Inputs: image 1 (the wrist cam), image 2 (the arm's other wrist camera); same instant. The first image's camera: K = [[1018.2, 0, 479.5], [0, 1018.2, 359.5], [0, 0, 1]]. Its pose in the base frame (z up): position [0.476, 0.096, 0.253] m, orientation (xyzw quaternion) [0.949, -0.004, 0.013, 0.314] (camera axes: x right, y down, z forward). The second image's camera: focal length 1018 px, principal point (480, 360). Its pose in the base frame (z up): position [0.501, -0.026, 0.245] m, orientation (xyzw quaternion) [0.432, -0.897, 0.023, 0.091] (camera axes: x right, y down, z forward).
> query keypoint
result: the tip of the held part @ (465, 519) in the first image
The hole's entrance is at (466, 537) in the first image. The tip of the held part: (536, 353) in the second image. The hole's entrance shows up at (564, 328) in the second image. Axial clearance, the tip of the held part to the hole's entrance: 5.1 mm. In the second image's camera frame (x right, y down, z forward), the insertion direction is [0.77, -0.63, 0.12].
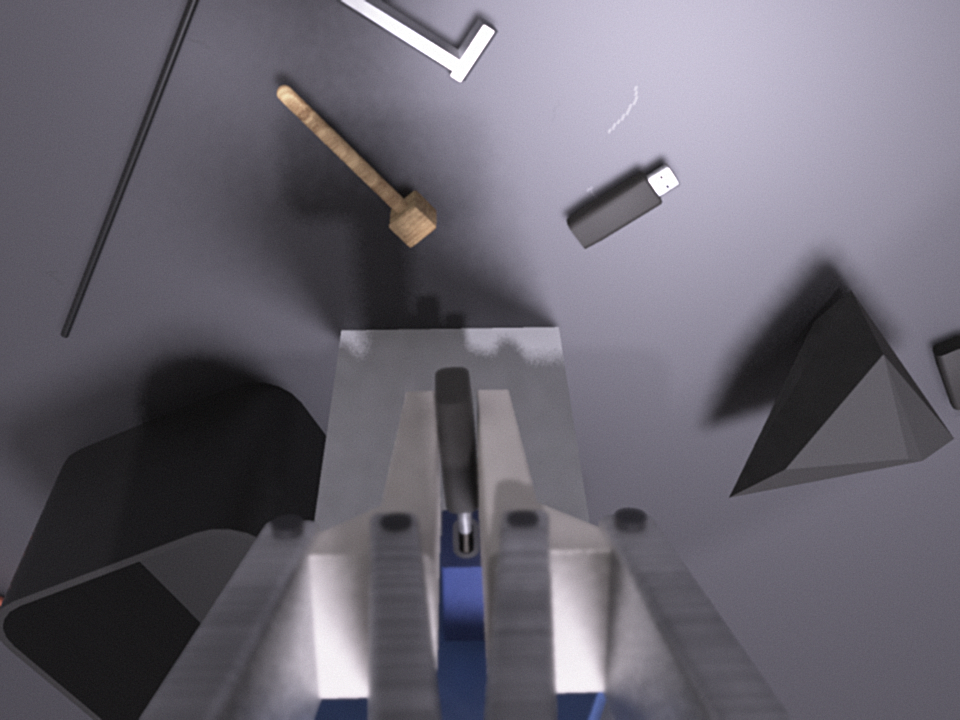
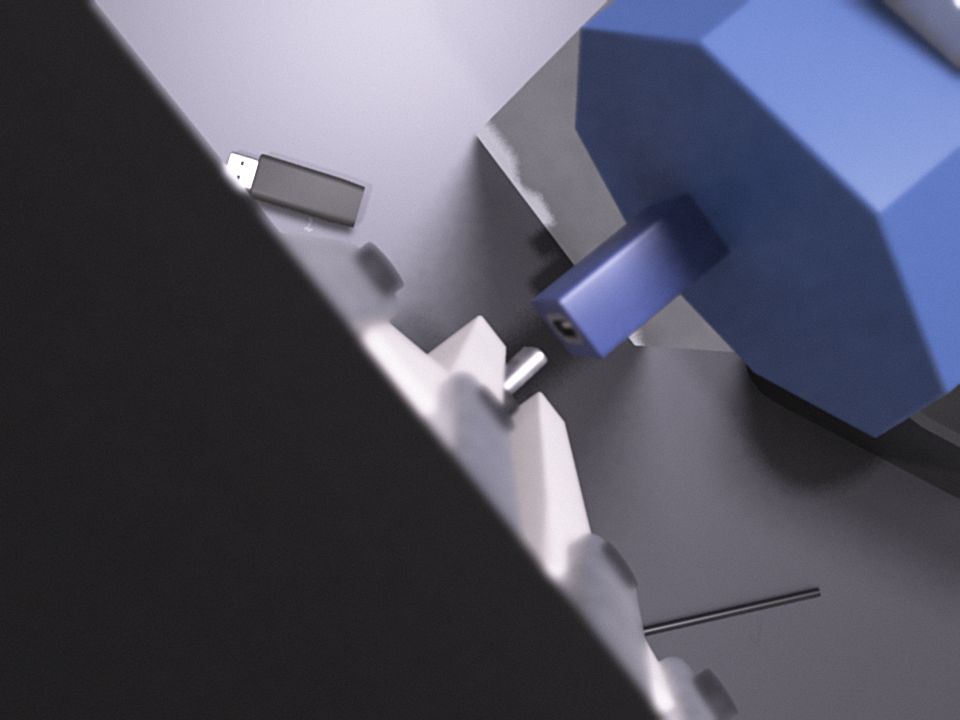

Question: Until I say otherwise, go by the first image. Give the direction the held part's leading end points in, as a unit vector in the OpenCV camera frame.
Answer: [0.06, 0.80, 0.60]

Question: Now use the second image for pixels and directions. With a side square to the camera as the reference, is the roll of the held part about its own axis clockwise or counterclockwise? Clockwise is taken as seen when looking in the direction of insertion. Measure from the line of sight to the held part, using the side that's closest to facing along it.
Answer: clockwise

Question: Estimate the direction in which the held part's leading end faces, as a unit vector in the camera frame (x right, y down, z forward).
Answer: [0.73, -0.67, 0.12]

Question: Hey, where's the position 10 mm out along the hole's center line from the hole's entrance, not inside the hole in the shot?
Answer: (508, 374)

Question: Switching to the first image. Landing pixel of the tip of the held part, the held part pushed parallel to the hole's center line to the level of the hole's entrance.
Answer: (465, 537)

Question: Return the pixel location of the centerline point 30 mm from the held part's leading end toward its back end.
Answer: (453, 401)

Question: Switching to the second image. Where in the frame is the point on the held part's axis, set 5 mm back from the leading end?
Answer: (509, 377)

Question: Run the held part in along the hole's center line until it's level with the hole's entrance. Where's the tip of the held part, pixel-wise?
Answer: (565, 329)

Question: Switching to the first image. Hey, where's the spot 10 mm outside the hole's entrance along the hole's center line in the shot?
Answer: (465, 501)

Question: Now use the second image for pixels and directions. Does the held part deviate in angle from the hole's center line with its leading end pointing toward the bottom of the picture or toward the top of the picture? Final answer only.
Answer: up

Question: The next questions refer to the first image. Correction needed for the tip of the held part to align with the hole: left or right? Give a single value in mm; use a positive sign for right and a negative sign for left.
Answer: 0.2

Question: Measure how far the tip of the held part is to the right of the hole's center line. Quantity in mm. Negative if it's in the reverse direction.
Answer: -0.2
